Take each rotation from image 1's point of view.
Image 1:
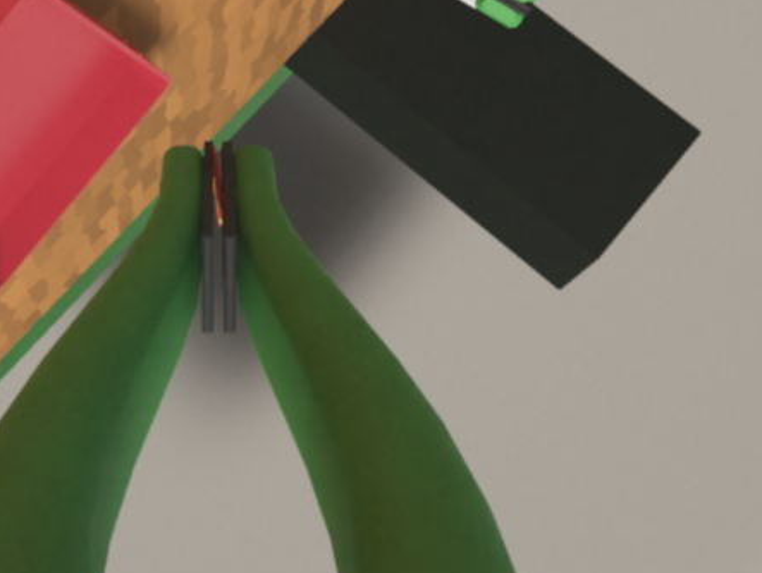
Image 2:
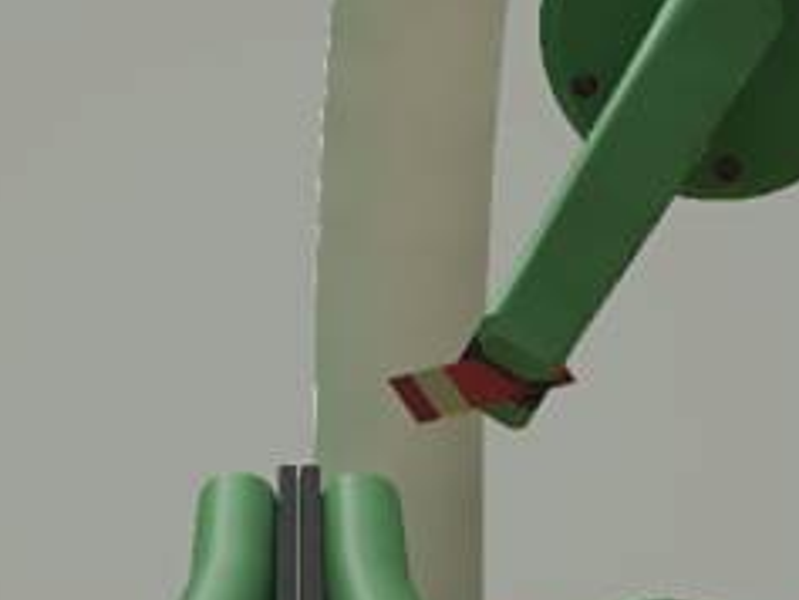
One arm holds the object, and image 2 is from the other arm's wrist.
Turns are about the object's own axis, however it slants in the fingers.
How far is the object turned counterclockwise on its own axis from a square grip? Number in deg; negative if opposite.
8
